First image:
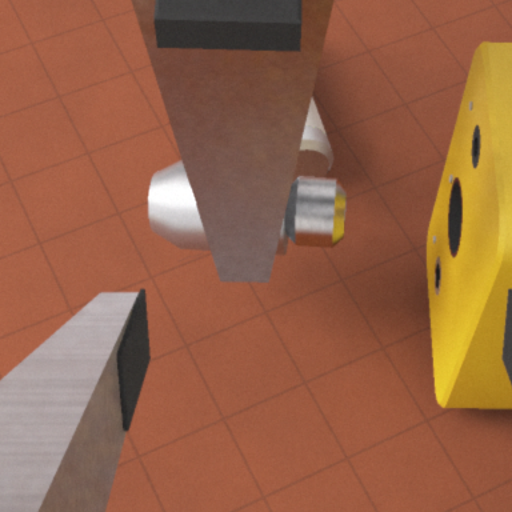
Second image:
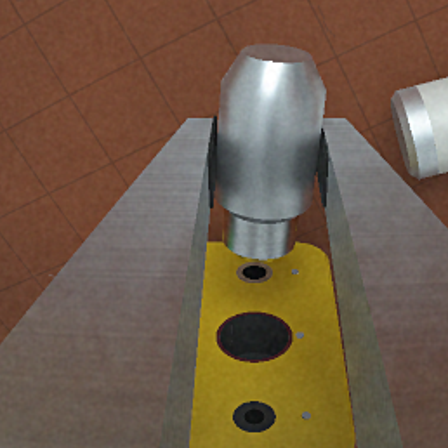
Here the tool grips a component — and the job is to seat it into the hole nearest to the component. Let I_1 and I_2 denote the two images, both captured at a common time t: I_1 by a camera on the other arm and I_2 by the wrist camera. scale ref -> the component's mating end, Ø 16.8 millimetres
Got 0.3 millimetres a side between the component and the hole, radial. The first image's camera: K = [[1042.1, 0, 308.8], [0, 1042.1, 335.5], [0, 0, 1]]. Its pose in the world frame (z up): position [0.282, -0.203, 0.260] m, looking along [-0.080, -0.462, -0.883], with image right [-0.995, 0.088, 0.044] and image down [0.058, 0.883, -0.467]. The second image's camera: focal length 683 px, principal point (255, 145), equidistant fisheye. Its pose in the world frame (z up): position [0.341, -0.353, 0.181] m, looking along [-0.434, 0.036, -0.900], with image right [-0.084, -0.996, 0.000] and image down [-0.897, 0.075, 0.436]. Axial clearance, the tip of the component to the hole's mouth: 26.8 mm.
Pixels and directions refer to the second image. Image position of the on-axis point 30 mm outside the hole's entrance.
(254, 238)
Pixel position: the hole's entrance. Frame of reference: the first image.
(455, 217)
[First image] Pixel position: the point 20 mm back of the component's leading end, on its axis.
(263, 208)
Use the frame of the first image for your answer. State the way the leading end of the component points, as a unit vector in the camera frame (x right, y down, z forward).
[1.00, 0.07, -0.04]
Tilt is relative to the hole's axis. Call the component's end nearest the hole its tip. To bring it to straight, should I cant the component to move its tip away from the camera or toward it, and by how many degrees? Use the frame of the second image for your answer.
Tip away from the camera, 3°
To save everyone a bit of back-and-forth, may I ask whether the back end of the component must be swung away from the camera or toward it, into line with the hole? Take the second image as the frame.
Toward
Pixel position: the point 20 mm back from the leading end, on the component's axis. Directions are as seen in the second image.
(265, 171)
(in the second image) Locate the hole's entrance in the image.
(254, 336)
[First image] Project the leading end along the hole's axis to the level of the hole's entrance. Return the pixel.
(454, 216)
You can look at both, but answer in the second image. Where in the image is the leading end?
(257, 248)
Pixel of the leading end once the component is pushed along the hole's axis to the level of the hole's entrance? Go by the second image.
(257, 335)
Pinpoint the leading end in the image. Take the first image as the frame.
(345, 213)
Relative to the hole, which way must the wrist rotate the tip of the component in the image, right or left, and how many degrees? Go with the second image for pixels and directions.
Right, 5 degrees
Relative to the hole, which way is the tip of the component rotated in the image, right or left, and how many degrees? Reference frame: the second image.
Left, 5 degrees
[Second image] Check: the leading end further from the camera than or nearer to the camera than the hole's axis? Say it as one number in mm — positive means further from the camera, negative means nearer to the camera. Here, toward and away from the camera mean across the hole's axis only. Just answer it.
+0.5
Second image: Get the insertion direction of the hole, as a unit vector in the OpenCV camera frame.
[0.00, 0.90, 0.44]
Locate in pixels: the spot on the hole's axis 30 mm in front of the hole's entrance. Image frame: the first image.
(332, 215)
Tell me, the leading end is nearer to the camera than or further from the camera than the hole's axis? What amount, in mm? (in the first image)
0.8 mm further
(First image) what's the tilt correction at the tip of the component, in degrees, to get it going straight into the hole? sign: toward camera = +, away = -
-5°
